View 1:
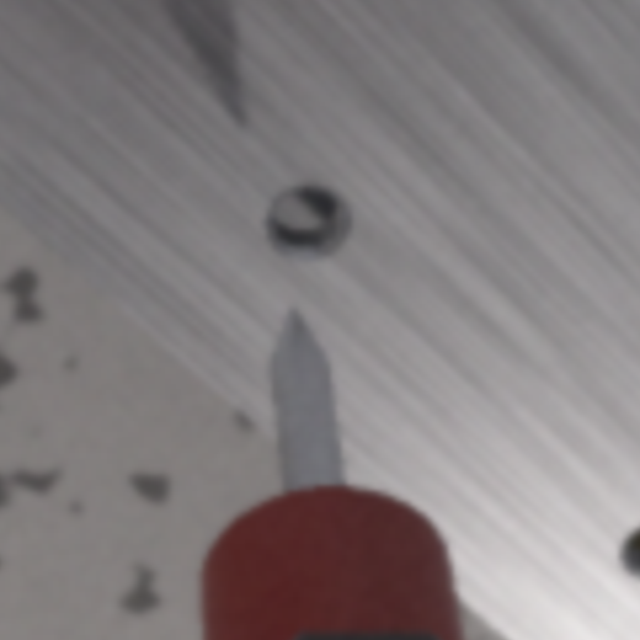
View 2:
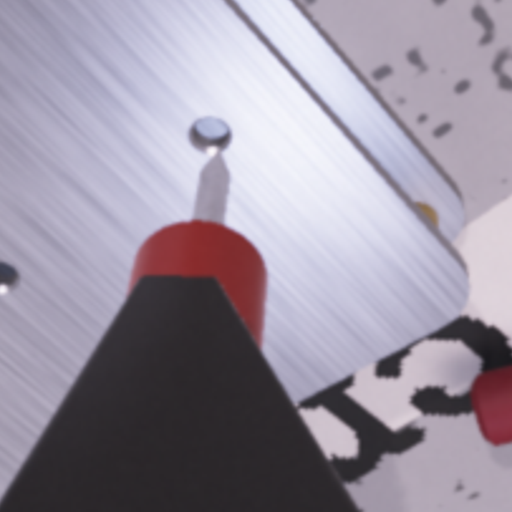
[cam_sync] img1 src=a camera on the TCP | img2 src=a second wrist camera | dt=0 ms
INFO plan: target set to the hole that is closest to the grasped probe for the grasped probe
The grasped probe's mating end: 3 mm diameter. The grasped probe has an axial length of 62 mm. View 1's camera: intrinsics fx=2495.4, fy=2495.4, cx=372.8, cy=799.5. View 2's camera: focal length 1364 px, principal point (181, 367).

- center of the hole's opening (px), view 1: (308, 223)
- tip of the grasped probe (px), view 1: (292, 311)
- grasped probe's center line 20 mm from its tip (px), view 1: (325, 578)
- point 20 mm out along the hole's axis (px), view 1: (343, 451)
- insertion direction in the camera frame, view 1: [-0.10, -0.69, 0.72]
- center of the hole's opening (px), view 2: (210, 135)
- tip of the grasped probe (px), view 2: (218, 151)
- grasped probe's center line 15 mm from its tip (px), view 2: (205, 240)
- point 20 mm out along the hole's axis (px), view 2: (190, 263)
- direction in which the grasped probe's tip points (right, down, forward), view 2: [0.10, -0.64, 0.76]
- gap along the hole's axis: 5.2 mm
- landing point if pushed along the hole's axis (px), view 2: (223, 120)
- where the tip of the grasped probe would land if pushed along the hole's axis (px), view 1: (284, 255)
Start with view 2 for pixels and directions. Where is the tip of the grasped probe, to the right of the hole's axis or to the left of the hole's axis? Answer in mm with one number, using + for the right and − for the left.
+1.0
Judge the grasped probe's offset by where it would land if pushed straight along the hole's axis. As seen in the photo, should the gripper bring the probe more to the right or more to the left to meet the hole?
It should bring it more to the left.
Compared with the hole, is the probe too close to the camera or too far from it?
Too close
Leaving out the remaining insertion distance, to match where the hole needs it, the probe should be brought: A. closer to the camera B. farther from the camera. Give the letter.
B
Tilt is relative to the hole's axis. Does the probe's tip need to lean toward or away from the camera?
It needs to lean toward the camera.
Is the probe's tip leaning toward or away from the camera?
It's leaning away from the camera.
